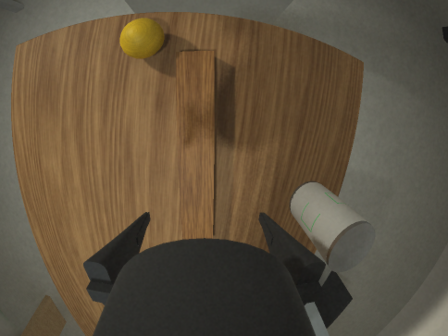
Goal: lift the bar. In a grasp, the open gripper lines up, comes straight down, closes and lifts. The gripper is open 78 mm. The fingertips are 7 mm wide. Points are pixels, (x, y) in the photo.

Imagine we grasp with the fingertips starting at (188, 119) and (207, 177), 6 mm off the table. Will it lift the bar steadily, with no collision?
No
